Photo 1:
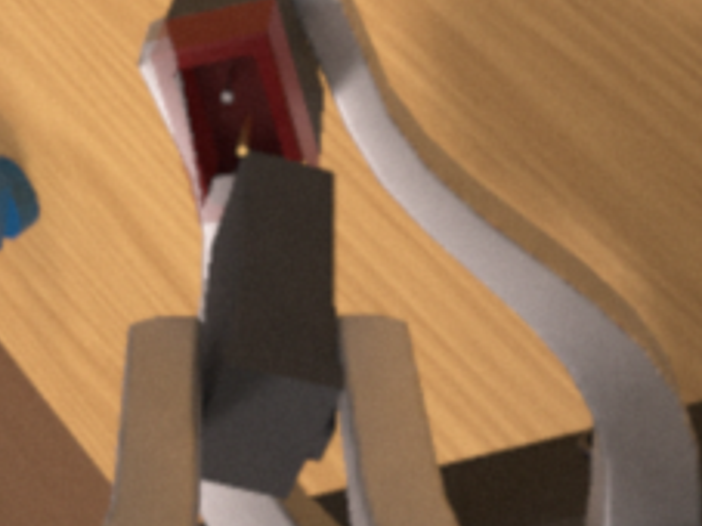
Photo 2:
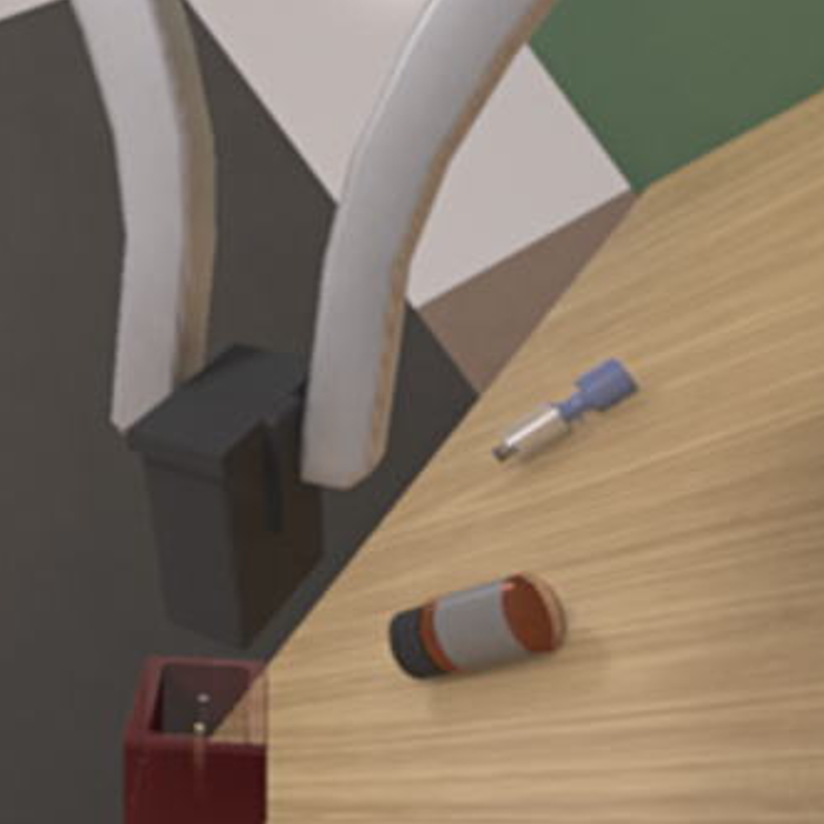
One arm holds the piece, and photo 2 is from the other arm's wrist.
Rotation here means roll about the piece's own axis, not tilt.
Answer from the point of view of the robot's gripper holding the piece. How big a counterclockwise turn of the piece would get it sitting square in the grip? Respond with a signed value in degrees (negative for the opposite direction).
14
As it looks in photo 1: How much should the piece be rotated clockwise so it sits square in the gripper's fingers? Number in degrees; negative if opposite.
-14
